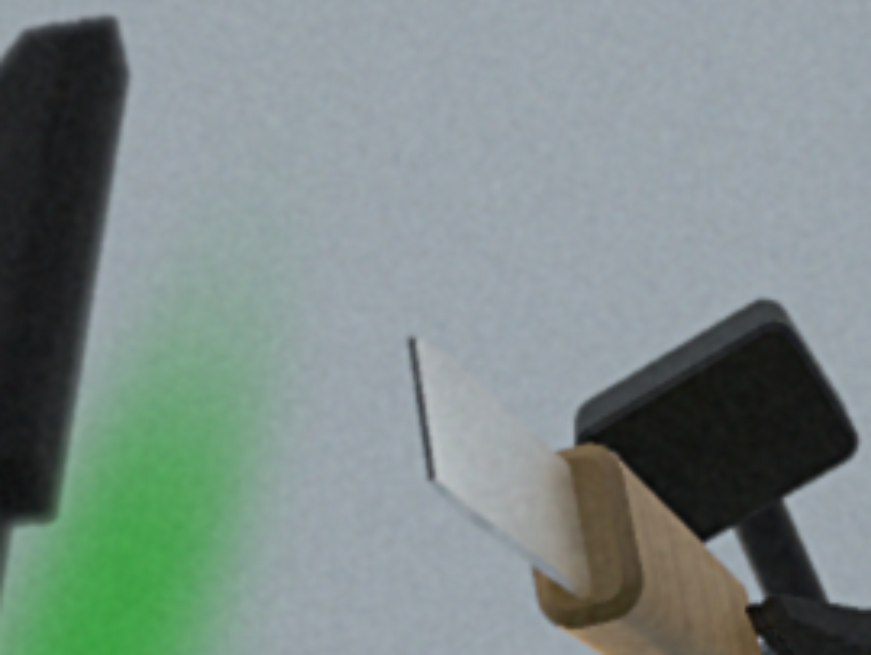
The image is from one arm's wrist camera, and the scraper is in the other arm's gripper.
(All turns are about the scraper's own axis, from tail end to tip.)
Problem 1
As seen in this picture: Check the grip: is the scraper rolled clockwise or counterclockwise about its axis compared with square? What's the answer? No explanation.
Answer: Clockwise
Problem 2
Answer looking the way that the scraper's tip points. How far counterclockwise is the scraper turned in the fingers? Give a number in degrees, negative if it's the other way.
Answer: 12
